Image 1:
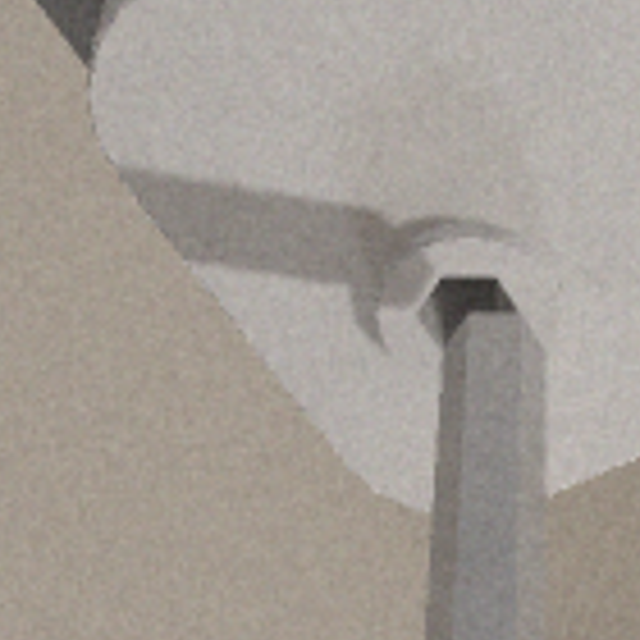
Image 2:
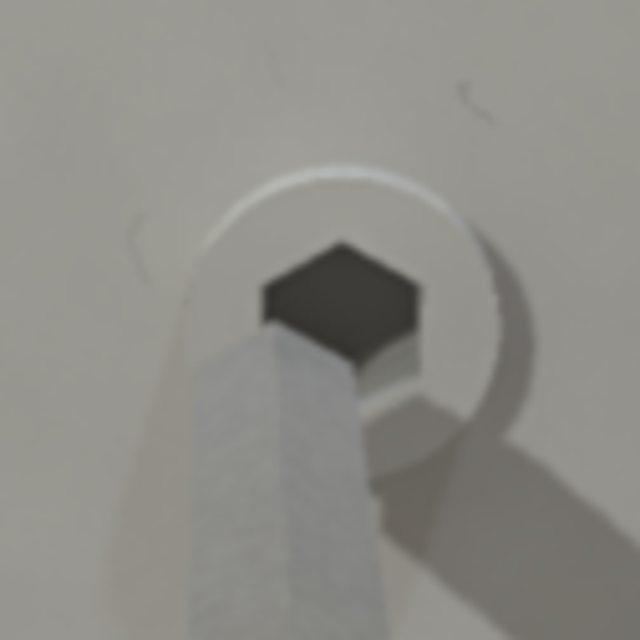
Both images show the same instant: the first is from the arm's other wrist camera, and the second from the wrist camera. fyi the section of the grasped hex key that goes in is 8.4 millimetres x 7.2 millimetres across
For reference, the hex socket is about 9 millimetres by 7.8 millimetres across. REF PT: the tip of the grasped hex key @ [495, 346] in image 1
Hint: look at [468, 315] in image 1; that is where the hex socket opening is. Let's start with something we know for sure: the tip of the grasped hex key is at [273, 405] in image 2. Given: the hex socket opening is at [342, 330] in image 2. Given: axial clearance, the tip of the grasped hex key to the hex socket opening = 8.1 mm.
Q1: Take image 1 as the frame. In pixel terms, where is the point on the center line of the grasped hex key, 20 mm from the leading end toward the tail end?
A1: [489, 510]
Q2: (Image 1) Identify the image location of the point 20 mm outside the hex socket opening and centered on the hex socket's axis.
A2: [467, 466]
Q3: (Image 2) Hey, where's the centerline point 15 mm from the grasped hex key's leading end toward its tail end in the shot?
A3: [279, 511]
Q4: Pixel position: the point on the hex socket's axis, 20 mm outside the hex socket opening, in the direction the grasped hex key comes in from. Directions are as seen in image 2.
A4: [344, 459]
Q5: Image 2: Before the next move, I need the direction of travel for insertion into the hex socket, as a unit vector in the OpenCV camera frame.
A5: [0.01, -0.26, 0.97]
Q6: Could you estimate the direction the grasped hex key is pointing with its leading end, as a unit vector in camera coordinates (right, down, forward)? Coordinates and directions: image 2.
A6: [-0.02, -0.26, 0.97]
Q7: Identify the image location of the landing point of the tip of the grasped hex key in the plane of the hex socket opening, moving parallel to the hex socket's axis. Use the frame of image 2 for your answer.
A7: [276, 355]
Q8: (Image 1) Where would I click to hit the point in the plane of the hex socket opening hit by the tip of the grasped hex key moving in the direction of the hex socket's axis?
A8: [494, 289]
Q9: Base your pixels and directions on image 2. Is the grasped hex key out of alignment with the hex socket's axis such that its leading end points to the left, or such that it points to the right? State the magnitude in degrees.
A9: left, 2 deg
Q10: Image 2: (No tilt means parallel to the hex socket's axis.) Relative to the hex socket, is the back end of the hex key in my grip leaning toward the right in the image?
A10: Yes
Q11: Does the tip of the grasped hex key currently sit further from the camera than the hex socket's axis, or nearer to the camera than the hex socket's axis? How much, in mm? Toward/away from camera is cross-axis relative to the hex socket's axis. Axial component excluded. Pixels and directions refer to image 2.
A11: further, 1.3 mm
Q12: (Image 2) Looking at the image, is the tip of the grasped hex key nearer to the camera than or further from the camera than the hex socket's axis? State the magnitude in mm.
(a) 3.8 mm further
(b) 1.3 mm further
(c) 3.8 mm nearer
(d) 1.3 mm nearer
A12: b
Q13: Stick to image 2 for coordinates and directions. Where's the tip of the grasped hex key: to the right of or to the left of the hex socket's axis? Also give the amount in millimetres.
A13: left, 3.2 mm
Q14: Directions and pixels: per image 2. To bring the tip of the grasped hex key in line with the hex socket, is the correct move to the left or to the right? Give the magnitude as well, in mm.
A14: right, 3.2 mm
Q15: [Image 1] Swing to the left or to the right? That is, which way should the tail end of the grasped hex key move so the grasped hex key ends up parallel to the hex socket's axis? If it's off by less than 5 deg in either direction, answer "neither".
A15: neither
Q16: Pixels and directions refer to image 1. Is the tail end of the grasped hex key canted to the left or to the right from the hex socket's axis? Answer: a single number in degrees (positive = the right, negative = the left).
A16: -1
